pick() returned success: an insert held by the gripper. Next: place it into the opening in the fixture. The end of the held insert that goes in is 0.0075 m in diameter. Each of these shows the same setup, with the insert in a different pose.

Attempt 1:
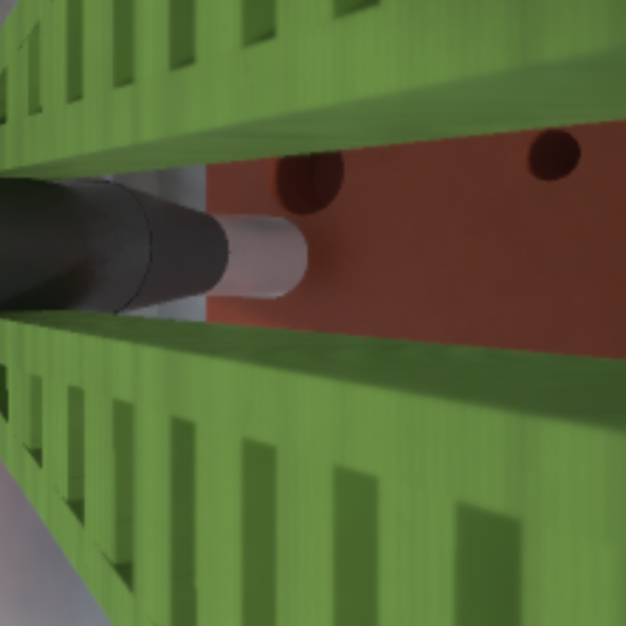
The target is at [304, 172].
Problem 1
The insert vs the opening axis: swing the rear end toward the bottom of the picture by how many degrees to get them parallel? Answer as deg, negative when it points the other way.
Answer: 3
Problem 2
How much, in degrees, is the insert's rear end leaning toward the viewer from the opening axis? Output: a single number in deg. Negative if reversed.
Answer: -2
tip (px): [273, 257]
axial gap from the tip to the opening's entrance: 2.7 mm

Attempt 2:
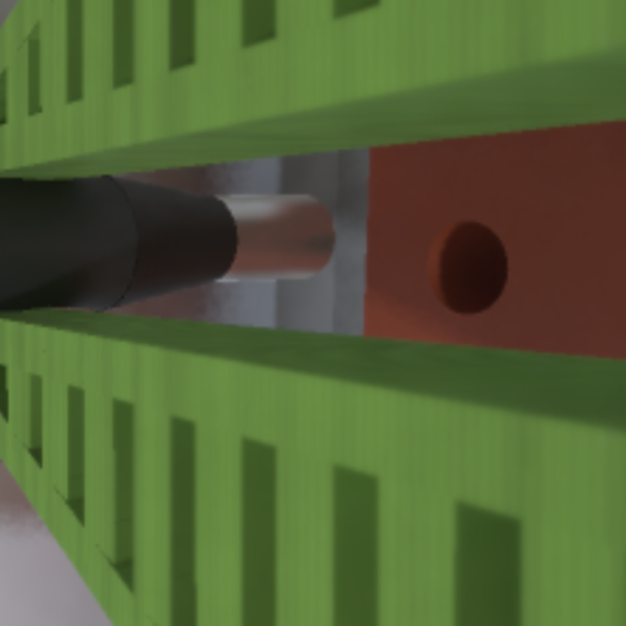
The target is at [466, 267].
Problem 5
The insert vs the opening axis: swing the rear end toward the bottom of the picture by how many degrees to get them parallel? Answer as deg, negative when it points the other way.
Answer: -1
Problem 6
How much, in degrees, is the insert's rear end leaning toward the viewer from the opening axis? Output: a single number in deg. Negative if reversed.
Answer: 2
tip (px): [303, 236]
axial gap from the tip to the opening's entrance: 9.7 mm

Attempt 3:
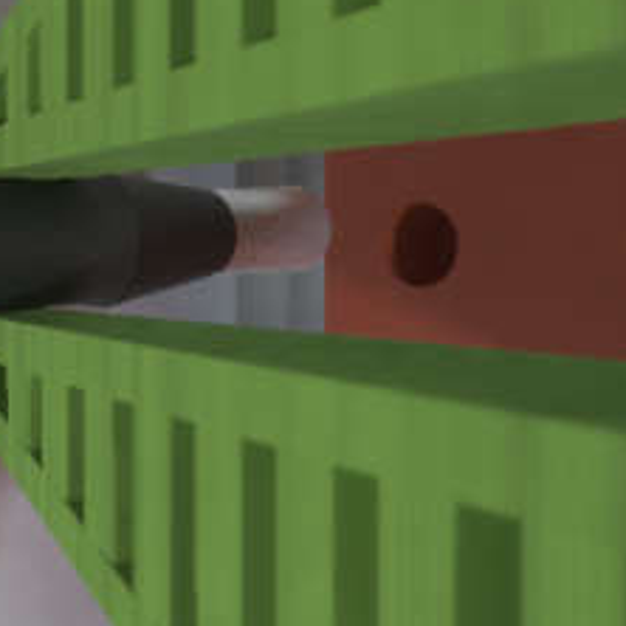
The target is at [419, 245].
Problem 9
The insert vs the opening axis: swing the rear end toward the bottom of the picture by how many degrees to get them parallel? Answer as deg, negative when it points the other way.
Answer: -3
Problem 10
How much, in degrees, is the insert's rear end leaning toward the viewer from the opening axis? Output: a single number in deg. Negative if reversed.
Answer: 0
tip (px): [298, 227]
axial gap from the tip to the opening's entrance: 13.2 mm

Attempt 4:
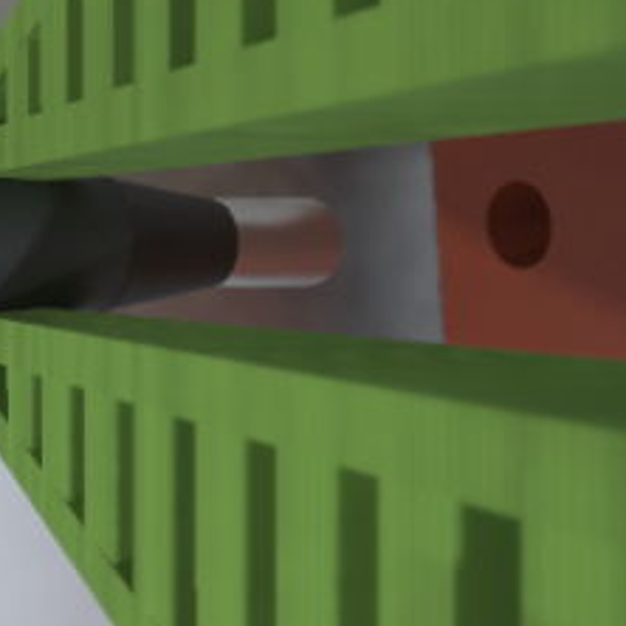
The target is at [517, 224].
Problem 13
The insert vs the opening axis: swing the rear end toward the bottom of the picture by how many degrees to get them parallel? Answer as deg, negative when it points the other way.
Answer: 4
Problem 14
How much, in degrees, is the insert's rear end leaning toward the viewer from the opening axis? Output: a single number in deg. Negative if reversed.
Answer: 10
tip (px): [311, 242]
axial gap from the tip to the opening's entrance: 18.7 mm
